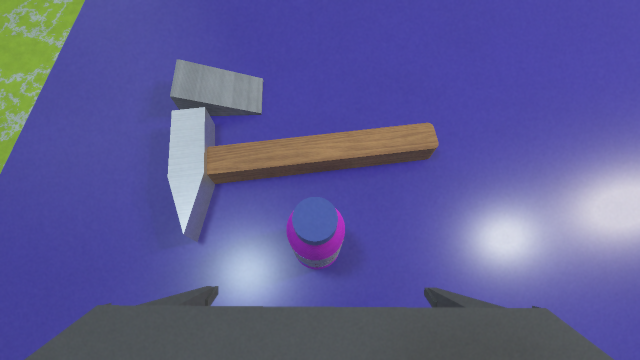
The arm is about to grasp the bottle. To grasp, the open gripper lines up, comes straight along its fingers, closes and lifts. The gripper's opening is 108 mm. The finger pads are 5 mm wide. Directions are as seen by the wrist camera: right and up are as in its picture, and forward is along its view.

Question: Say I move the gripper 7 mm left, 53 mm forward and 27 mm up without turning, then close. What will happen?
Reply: It's held firmly, and lifts cleanly.

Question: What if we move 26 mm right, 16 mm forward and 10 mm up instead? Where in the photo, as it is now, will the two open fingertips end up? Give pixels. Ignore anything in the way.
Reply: (272, 261) and (460, 263)

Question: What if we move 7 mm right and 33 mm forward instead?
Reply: (245, 271) and (417, 272)

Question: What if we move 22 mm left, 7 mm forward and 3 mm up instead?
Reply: (183, 279) and (379, 281)

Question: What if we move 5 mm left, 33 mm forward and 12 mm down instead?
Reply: (228, 289) and (399, 291)

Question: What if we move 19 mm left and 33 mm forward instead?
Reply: (204, 271) and (376, 272)

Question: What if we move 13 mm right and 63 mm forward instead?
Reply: (264, 259) and (413, 260)

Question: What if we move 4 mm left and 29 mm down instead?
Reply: (211, 345) and (416, 346)
